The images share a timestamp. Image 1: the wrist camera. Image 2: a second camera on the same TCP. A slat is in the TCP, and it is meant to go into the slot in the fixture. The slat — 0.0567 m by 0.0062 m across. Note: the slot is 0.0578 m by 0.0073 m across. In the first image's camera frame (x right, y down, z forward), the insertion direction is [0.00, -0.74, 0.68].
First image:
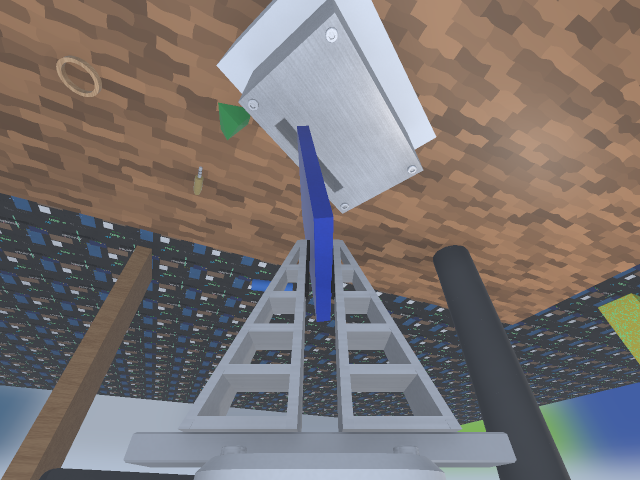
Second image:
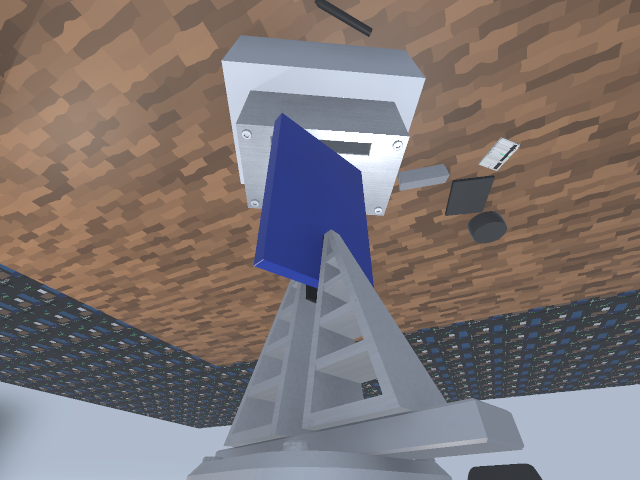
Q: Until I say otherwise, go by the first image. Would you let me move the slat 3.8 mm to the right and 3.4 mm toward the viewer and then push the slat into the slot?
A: Not yet. Tilt the slat's back end 7° to the left and 7° away from the viewer, pivoting on its leading end. Roll it 37° anticlockwise, as seen from its back end. Then make that move, and slide it straight in.

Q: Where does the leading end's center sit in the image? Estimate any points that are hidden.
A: (305,174)

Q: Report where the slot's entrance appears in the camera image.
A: (312,159)

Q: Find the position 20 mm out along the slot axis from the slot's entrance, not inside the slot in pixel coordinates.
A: (311,179)

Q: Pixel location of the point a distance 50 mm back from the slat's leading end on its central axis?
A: (314,228)

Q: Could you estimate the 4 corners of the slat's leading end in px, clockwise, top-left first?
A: (296,126), (308,125), (311,213), (302,214)

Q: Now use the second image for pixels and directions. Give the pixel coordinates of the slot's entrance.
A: (321,146)

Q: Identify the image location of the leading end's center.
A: (321,148)

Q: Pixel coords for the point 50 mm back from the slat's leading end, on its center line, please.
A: (322,222)

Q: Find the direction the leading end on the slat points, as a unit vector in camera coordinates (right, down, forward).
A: [0.00, -0.84, 0.54]

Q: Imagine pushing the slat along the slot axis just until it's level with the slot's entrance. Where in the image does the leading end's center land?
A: (321,137)

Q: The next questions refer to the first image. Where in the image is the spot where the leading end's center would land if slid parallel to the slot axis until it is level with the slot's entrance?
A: (305,164)
